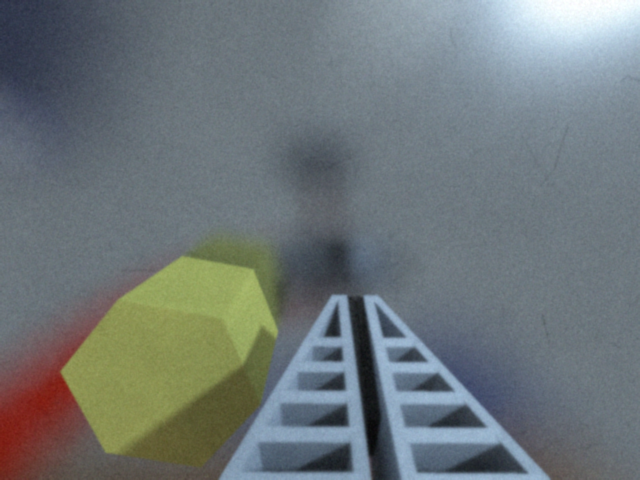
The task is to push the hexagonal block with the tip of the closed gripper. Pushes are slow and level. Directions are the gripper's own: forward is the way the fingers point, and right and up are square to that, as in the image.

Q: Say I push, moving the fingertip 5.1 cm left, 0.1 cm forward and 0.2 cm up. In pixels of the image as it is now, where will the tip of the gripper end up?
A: [164, 306]

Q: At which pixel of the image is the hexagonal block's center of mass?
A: [190, 347]

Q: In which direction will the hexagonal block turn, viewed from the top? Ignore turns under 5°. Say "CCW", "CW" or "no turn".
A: CCW

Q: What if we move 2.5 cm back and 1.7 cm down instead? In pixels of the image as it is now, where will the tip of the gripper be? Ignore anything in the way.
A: [356, 441]

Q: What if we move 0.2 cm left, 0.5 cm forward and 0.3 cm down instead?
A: [345, 309]

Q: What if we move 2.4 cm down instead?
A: [348, 369]

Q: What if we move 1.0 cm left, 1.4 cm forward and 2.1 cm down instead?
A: [315, 328]

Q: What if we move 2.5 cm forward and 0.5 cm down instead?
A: [346, 270]
